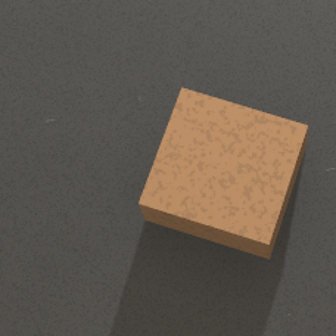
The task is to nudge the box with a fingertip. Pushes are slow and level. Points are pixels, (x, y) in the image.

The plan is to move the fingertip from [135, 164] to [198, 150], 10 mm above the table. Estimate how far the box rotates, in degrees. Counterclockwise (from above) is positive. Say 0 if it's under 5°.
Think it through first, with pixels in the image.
In the image, it goes mostly right.
The center of mass is at [225, 173]. Projected to the push's height, it's at [226, 177].
The push's line passes above the center of mass.
Pushing right, above the center of mass, turns it clockwise.
Answer: -19
